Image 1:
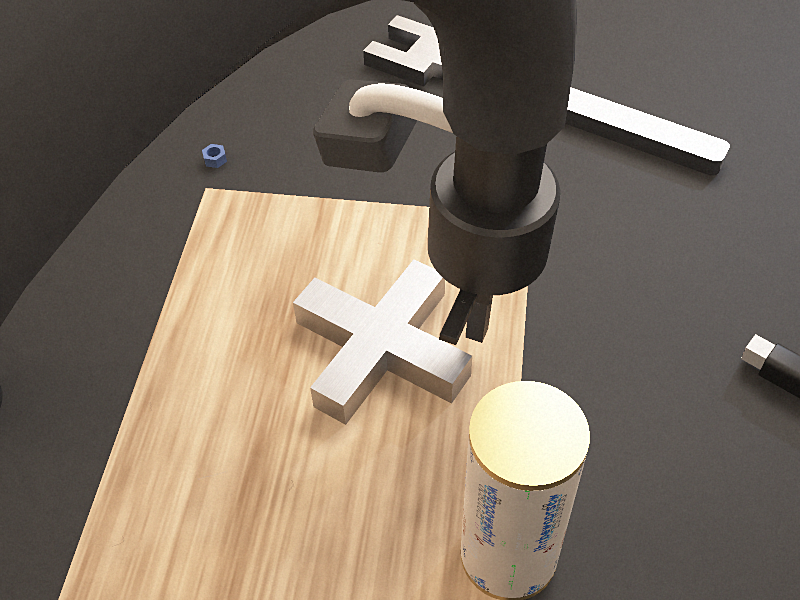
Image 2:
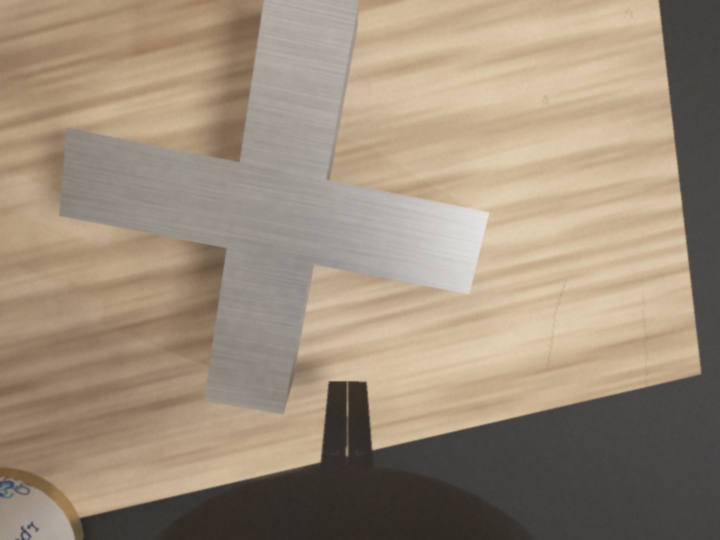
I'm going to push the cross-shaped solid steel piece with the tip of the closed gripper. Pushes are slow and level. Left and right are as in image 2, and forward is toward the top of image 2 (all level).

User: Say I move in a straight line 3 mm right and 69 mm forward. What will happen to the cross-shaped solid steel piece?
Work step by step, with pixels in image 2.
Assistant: The push goes from (347, 395) to (356, 168).
In image 2, it goes mostly up.
The center of mass is at (281, 212).
The push's line passes right of the center of mass.
Pushing up, right of the center of mass, turns it counterclockwise.
Answer: It slides, and turns counterclockwise by about 30° (seen from above).

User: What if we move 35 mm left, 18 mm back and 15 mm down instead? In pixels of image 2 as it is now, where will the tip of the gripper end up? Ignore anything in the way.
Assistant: (246, 426)

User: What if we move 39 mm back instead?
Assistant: (348, 508)

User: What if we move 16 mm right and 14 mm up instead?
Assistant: (402, 416)

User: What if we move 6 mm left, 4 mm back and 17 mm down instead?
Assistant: (330, 384)
